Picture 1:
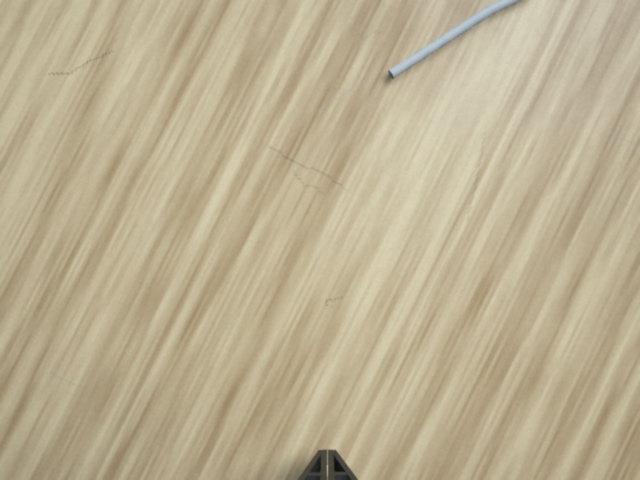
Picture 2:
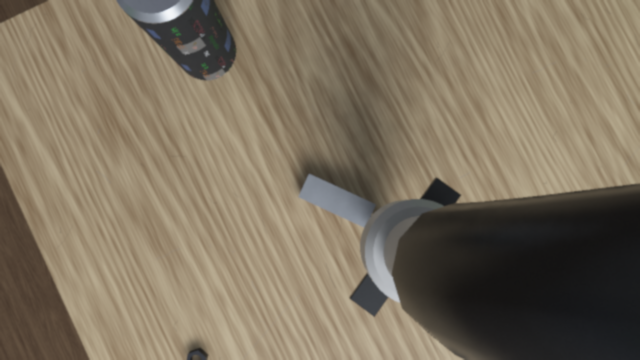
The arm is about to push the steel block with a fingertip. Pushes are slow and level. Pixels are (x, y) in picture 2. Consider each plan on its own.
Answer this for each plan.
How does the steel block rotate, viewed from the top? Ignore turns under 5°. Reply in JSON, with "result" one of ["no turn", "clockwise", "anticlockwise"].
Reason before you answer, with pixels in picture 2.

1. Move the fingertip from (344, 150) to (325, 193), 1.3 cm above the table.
Center of mass: (336, 200)
Looking along the push, its line passes 1.2 cm right of the center of mass.
Pushing on the right turns it counterclockwise.
Answer: {"result": "anticlockwise"}

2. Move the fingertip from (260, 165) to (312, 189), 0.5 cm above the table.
Center of mass: (336, 200)
Looking along the push, its line passes 0.1 cm left of the center of mass.
That leaves almost no lever to turn it.
Answer: {"result": "no turn"}

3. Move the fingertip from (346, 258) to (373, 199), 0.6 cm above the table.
Center of mass: (336, 200)
Looking along the push, its line passes 2.9 cm right of the center of mass.
Pushing on the right turns it counterclockwise.
Answer: {"result": "anticlockwise"}
